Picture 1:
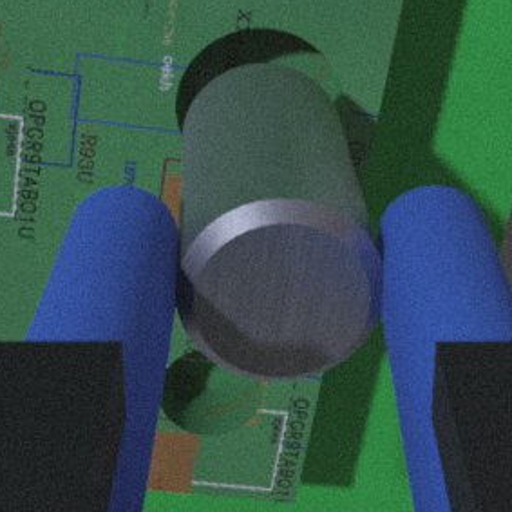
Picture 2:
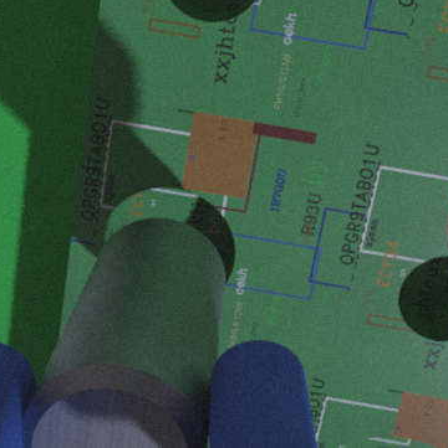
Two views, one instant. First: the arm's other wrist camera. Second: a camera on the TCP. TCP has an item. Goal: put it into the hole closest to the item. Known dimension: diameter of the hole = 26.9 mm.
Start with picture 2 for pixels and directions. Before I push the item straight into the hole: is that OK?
Yes. It's lined up and straight, so slide it straight in.
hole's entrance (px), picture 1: (259, 107)
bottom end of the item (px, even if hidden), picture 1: (261, 132)
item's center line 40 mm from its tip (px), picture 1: (277, 266)
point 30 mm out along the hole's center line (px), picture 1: (267, 193)
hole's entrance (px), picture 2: (167, 251)
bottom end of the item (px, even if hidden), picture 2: (161, 272)
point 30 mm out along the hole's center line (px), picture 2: (145, 334)
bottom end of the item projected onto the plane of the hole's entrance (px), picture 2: (167, 250)
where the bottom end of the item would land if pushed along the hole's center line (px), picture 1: (259, 108)
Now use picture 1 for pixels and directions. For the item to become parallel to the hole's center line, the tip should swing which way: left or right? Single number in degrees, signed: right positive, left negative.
+0.7
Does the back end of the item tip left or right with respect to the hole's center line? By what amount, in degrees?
right, 0.7°
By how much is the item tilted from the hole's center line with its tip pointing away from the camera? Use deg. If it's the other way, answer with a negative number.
+0.7
